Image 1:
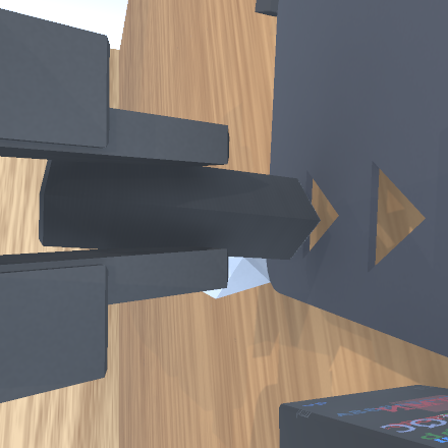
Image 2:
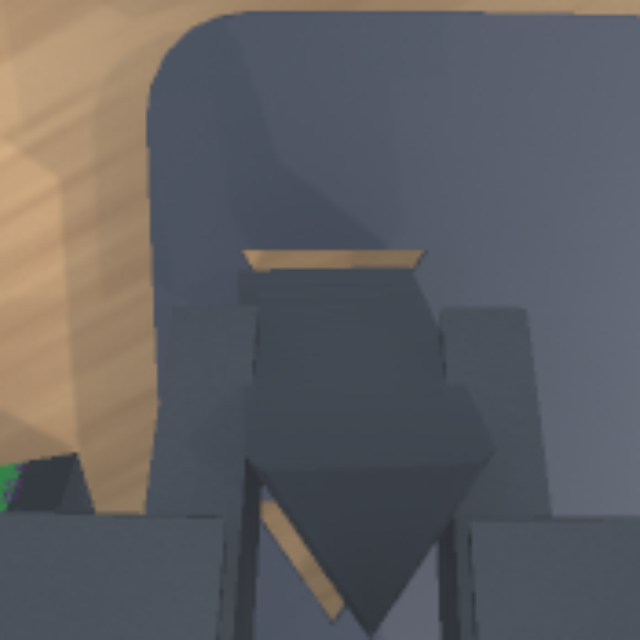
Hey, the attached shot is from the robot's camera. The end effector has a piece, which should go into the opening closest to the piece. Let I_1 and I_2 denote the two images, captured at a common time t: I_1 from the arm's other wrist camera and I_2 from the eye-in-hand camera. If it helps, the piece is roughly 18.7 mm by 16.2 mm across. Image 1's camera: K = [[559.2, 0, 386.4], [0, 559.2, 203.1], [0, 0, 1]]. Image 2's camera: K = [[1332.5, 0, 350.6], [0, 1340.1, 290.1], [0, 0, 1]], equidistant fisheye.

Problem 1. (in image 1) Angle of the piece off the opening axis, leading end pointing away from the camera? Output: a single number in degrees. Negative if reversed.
-2
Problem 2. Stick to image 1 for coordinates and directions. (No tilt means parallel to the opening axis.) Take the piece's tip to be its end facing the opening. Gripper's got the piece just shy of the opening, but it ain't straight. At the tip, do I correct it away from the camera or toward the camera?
Away
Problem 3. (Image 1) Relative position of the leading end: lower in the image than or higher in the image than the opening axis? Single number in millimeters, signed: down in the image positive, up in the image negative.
1
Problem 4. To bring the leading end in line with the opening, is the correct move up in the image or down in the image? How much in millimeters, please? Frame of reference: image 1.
Up, 1 mm
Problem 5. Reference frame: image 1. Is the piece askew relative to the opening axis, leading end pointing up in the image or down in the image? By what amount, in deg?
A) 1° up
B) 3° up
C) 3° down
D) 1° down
C
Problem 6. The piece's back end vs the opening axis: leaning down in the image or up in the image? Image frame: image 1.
Up
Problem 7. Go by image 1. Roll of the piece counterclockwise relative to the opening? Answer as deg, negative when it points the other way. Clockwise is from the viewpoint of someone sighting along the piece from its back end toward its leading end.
0
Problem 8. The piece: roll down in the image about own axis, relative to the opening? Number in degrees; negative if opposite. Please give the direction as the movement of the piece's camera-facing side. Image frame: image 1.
0
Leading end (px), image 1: [304, 219]
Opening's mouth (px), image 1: [315, 214]
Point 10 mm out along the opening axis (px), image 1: [272, 212]
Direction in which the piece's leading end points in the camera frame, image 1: [0.87, 0.10, 0.48]
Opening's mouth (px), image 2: [333, 301]
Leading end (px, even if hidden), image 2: [323, 313]
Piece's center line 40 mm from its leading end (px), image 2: [360, 469]
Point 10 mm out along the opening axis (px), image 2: [336, 335]
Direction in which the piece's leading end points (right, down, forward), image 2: [-0.09, -0.30, 0.95]
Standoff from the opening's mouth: 3 mm
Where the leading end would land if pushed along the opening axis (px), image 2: [323, 305]
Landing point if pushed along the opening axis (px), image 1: [315, 220]
